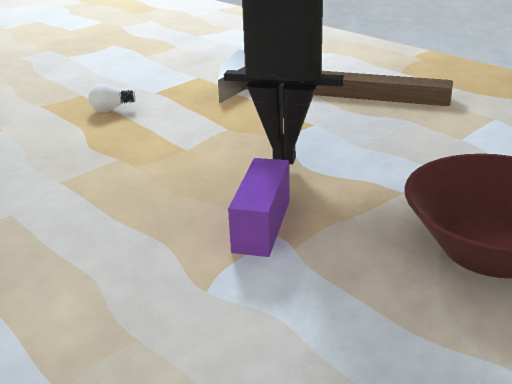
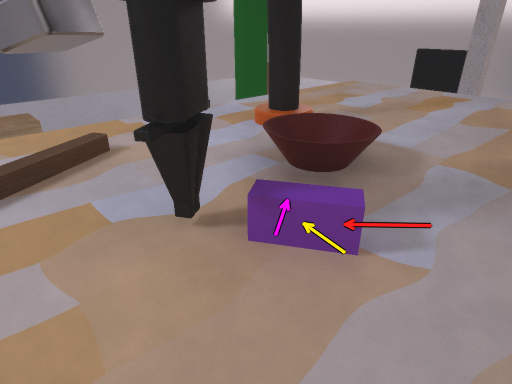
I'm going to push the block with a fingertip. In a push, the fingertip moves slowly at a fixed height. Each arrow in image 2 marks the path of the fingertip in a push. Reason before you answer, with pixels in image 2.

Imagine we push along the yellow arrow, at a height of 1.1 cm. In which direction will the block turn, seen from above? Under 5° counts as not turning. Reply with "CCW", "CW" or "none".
Center of mass: (304, 215)
Path: (344, 251) to (304, 223)
Looking along the push, its line passes 0.1 cm left of the center of mass.
The fingertip meets that side 45° from head-on, so it slides along it, and the force ends up right of the center of mass.
That turns it counterclockwise.
Answer: CCW
